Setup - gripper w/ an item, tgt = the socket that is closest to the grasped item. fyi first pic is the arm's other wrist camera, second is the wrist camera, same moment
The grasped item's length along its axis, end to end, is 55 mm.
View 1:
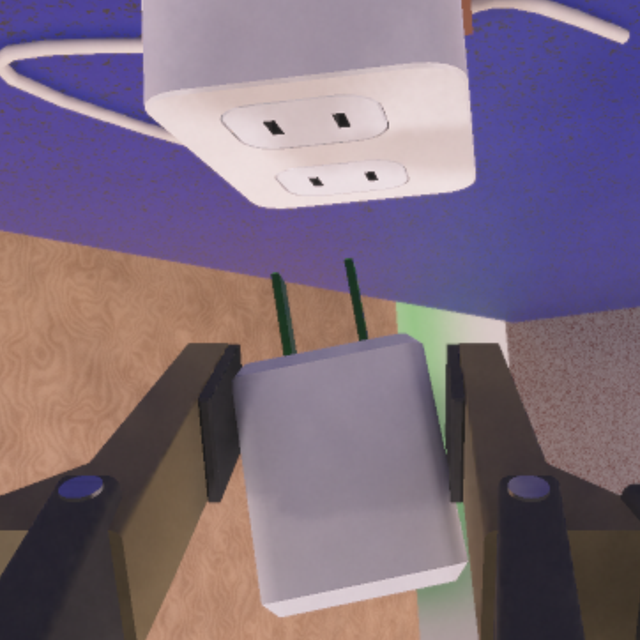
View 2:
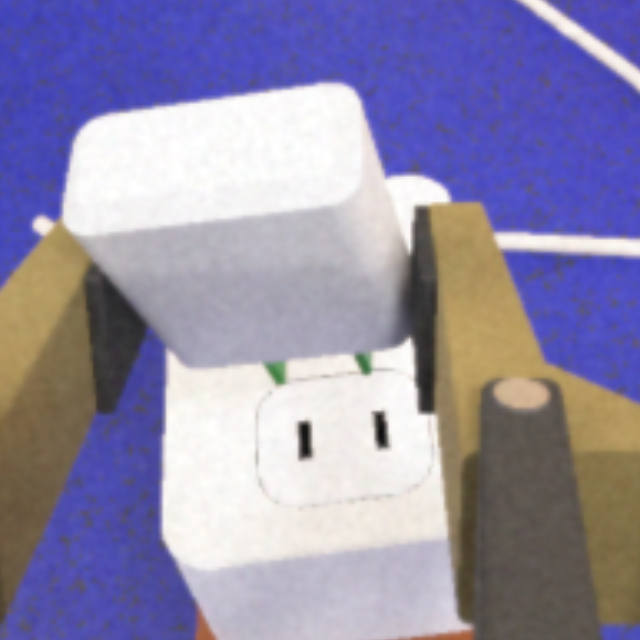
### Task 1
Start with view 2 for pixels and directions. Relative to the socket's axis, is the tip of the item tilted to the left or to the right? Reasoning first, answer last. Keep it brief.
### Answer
Tip at x=325, y=360
50 mm back along its center line: x=217, y=169
If it were straight, that would be at x=277, y=115
The difference has a component of 68.0 px to the left
At about 9.33 px/mm, that's 68.0 / 9.33 = 7.3 mm
Its tail end leans asin(7.3 / 50) = 8° that way, so its tip points to the right
=> right
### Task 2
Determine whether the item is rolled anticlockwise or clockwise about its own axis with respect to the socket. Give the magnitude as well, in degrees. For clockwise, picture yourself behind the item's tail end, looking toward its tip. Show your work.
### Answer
Across its tip, its midline runs from x=277, y=365 to x=373, y=355
Matched to the socket, that would run from x=277, y=369 to x=373, y=351
So it's rolled about 6° clockwise
=> clockwise, 6°
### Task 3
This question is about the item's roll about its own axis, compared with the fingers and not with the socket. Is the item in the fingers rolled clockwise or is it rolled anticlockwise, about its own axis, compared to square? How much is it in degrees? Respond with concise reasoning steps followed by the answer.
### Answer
Across its tip, its midline runs from x=277, y=365 to x=373, y=355
Square in the fingers, that would run from x=277, y=364 to x=373, y=356
So it's rolled about 1° anticlockwise
=> anticlockwise, 1°
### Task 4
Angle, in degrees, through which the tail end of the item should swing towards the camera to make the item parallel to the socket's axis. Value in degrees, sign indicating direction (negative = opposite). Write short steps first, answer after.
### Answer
Tip at x=325, y=360
50 mm back along its center line: x=217, y=169
If it were straight, that would be at x=277, y=115
The difference has a component of 36.2 px nearer to the camera
At about 6.59 px/mm, that's 36.2 / 6.59 = 5.5 mm
Its tail end leans asin(5.5 / 50) = 6° that way, so its tip points further from the camera
=> -6
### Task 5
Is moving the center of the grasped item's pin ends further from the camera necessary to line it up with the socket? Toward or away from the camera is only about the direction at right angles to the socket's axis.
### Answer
yes
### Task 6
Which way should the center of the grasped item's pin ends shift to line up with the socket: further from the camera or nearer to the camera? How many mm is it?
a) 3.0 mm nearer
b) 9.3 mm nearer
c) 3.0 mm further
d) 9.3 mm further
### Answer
c
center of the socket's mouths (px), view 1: x=307, y=124
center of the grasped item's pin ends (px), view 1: x=313, y=270
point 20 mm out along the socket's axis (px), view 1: x=313, y=230
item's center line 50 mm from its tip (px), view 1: x=365, y=566
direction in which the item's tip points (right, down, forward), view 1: [-0.19, -0.94, 0.27]
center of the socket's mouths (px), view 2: x=343, y=434
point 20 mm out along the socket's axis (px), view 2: x=331, y=370
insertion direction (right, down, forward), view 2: [0.07, 0.68, 0.73]
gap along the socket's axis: 27.8 mm
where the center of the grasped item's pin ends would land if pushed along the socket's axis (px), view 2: x=342, y=451
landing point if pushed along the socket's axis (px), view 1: x=305, y=118
